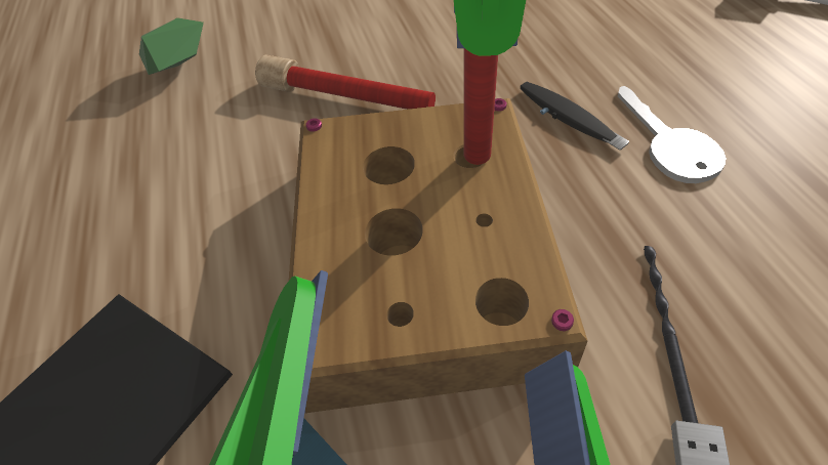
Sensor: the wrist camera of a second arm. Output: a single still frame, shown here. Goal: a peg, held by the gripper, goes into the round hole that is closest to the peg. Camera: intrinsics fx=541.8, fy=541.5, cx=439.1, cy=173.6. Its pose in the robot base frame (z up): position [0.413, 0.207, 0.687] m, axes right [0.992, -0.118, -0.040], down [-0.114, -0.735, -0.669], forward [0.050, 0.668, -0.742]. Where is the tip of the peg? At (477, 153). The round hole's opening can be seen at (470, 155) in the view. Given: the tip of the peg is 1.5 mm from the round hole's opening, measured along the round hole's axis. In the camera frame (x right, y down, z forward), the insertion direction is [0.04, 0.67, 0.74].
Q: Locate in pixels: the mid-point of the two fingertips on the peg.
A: (484, 28)

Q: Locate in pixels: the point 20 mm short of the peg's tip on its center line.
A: (478, 114)

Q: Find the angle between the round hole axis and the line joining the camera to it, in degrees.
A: 44

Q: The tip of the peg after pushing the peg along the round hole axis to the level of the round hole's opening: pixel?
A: (477, 156)

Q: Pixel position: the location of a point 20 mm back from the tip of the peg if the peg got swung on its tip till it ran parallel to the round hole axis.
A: (478, 108)

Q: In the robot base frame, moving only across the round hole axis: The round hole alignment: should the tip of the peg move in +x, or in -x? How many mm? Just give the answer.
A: 2 mm -x

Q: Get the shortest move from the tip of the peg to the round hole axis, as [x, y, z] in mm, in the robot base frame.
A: [-2.4, 0.8, 0.0]

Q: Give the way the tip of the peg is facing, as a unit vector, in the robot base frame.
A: [0.01, 0.14, -0.99]

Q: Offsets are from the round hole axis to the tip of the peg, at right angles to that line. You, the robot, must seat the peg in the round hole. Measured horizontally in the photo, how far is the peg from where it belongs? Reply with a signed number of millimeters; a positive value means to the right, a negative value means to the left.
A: +2 mm

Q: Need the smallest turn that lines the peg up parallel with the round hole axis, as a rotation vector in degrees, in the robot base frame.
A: [-8, 1, 0]

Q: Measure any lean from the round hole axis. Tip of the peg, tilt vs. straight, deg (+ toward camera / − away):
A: -8°

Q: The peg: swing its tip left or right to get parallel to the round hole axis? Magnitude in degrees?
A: 1 degree right

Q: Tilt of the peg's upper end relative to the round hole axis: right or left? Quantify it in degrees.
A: 1 degree right
